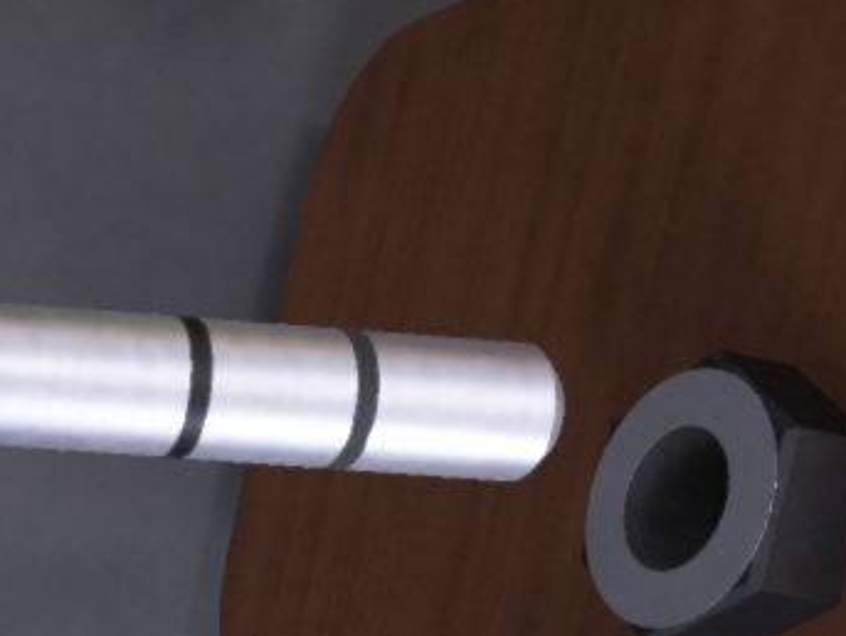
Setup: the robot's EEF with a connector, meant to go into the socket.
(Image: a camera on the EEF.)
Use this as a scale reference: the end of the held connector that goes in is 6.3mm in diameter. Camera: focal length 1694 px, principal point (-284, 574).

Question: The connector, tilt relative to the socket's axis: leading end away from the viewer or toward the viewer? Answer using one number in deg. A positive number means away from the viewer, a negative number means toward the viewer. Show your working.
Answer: If it were straight, the connector would be seen about 58° from end-on
It's seen about 61° from end-on
Its back end leans 61 - 58 = 3° away from the viewer, so its leading end points toward the viewer
=> -3
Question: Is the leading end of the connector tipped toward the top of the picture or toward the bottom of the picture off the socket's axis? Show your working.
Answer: Leading end at (536, 413)
20 mm back along its center line: (112, 382)
If it were straight, that would be at (129, 328)
The difference has a component of 56.6 px toward the bottom of the picture
At about 22.6 px/mm, that's 56.6 / 22.6 = 2.5 mm
Its back end leans asin(2.5 / 20) = 7° that way, so its leading end points toward the top of the picture
=> Up
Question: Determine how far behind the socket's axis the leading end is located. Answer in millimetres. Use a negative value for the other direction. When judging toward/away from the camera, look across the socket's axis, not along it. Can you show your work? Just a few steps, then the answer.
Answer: Leading end at (536, 413), socket at (674, 498)
Gap along the axis ≈ 8.8 mm
Pushed straight in, it lands at (707, 449)
Its miss has a component of 17.3 px toward the viewer
Scale that way ≈ 14.34 px/mm
Offset = 17.3 / 14.34 = 1.2 mm
=> -1.2
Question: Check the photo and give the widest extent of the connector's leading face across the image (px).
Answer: 97
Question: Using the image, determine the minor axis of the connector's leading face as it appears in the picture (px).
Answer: 51
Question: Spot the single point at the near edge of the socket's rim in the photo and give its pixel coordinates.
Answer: (725, 510)
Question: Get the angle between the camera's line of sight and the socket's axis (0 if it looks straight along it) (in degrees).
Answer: 54
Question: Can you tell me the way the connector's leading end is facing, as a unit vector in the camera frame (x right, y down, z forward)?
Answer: [1.00, 0.06, 0.07]
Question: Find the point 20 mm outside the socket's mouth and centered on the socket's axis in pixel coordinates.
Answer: (286, 419)
